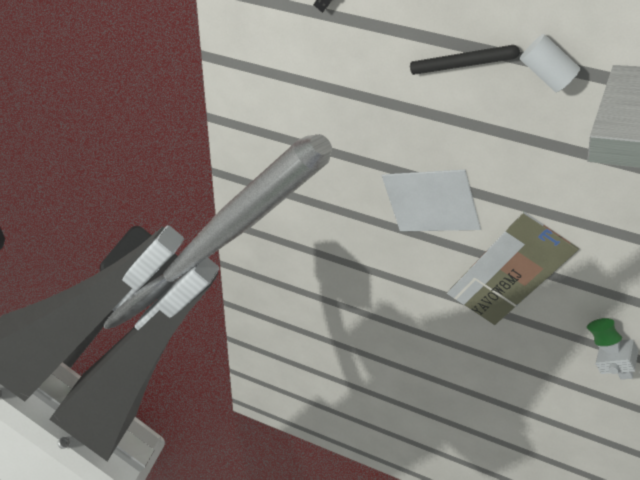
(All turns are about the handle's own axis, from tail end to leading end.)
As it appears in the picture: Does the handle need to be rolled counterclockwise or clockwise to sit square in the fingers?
counterclockwise
